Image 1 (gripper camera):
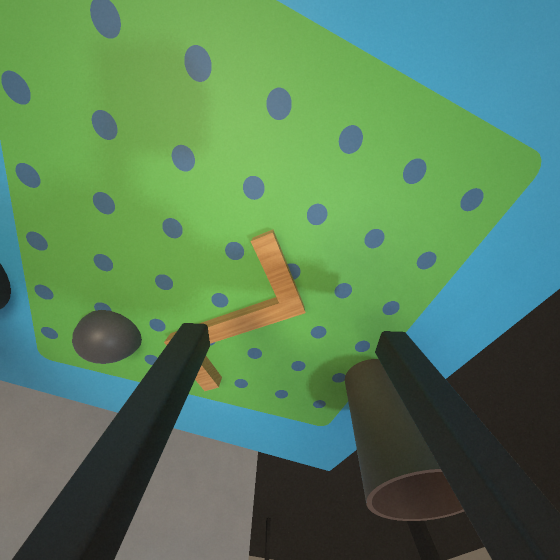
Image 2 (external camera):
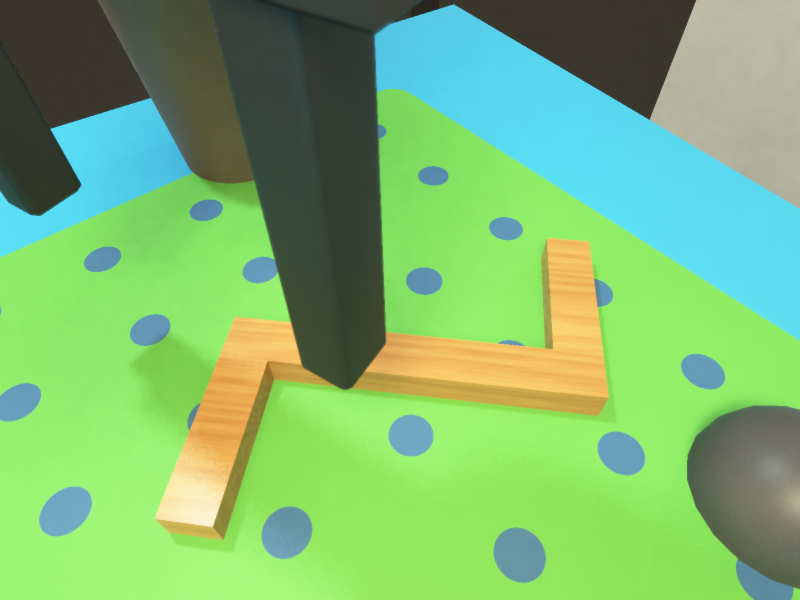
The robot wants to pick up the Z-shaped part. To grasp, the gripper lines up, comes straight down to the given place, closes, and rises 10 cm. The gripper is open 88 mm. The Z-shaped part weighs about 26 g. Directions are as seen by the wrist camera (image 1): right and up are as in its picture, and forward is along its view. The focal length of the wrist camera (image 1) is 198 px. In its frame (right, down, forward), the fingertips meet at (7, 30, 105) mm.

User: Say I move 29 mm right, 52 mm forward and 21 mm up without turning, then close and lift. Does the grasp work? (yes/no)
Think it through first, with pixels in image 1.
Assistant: Open fingertips: (270, 289) and (381, 294)
Their height above the table: 5 mm
Way in: clear.
The fingers overlap it by 7 mm from their tips.
Width at the pads: 18 mm
Once gripped, the pads press on it head-on.
Weight: about 26 g
Center of mass: (233, 323), 56 mm horizontally from the middle of where it's gripped
The pads can hold that.
Answer: yes

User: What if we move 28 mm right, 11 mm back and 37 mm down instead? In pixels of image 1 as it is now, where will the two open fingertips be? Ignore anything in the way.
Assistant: (261, 417) and (446, 424)

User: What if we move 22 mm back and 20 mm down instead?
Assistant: (191, 397) and (401, 404)
